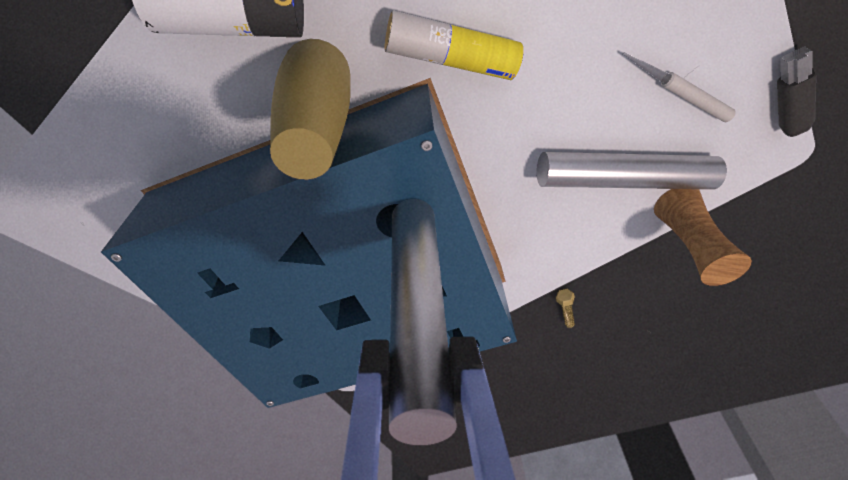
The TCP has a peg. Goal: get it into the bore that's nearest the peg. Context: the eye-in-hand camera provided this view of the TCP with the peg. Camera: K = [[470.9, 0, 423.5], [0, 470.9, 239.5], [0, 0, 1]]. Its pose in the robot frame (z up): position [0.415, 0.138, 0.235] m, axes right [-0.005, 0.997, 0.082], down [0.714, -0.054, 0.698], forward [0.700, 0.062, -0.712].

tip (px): x=413, y=216
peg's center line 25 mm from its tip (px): x=414, y=248
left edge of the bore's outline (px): x=376, y=221
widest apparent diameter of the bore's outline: 42 px
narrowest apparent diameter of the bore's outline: 34 px
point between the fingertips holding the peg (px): x=419, y=357
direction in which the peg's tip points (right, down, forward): [-0.04, -0.62, 0.78]
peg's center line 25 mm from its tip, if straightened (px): x=414, y=248
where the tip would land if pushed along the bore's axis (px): x=413, y=215

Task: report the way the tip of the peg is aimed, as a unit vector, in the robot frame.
[0.10, 0.04, -0.99]

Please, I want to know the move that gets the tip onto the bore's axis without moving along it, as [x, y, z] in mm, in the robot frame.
[3.4, -8.0, 0.0]

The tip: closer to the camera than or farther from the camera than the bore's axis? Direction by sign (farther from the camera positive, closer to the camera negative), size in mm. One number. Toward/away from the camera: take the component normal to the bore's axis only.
-3.5

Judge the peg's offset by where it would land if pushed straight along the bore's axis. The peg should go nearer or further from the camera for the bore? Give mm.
Further, 3.5 mm.

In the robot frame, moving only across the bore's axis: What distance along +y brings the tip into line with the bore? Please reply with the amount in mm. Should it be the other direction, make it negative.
-8.0

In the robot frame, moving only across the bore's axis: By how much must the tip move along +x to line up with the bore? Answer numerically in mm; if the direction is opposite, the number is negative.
3.4
